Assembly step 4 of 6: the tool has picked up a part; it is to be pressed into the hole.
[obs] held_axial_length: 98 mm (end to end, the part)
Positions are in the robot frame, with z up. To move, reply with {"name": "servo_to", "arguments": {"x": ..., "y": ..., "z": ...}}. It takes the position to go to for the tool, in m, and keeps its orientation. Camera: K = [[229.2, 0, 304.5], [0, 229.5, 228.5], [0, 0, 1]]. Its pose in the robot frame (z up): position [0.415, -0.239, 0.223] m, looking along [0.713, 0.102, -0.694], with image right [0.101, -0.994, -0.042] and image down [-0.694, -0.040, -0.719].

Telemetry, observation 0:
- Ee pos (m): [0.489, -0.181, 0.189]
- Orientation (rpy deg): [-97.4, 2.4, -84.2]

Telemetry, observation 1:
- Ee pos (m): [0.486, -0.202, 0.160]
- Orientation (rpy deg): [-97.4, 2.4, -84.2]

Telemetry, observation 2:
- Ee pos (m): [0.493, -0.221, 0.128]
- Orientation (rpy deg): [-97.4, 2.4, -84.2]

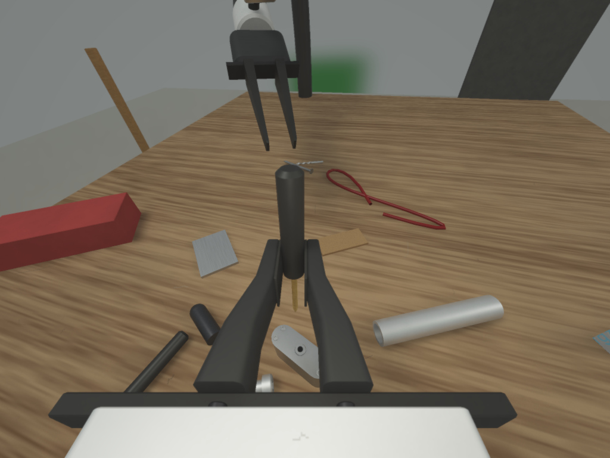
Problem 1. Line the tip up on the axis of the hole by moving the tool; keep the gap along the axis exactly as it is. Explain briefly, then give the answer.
Now at [0.493, -0.221, 0.128]
Move by [-0.005, -0.001, 0.000]
x: 0.493 - 0.005 = 0.488
y: -0.221 - 0.001 = -0.222
z: 0.128 + 0.000 = 0.128
Final answer: {"name": "servo_to", "arguments": {"x": 0.488, "y": -0.222, "z": 0.128}}
